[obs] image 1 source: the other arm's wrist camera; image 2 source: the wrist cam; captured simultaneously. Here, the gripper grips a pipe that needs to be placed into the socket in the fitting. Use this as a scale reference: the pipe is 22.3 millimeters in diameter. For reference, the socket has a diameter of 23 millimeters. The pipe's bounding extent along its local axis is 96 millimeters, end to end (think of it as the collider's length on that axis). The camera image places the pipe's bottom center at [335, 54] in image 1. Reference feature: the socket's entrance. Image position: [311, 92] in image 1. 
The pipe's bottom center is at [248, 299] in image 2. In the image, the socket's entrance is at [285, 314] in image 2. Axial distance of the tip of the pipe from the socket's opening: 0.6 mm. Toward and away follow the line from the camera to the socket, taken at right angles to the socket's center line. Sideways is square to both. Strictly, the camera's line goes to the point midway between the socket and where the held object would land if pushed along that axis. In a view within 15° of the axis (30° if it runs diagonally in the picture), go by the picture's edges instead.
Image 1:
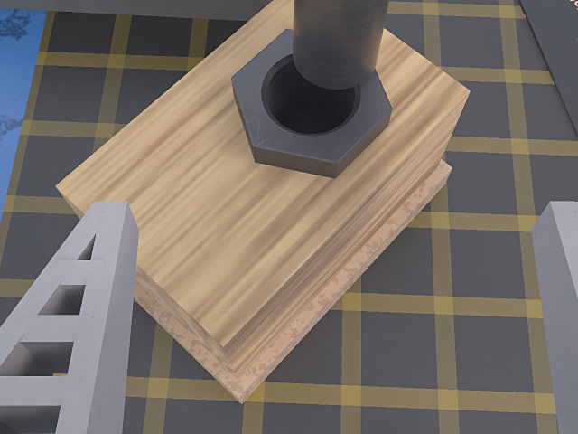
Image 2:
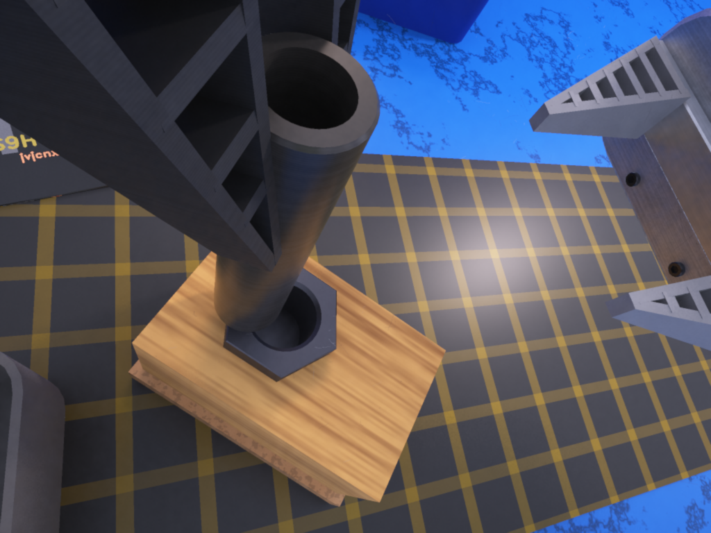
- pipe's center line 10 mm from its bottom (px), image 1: [337, 28]
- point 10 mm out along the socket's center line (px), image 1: [312, 69]
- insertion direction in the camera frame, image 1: [-0.01, 0.38, 0.92]
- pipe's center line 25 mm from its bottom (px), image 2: [256, 271]
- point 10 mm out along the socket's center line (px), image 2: [291, 305]
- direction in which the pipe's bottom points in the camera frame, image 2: [-0.30, 0.38, 0.87]
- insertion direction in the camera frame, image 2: [-0.34, 0.37, 0.86]
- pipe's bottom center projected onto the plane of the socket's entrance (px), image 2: [248, 299]
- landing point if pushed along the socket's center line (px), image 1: [335, 55]

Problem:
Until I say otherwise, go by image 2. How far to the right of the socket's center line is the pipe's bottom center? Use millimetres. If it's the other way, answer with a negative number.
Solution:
-12.9

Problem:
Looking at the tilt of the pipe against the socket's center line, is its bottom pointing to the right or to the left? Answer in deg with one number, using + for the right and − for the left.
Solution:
2

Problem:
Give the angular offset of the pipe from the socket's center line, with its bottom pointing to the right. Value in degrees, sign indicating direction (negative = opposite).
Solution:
2
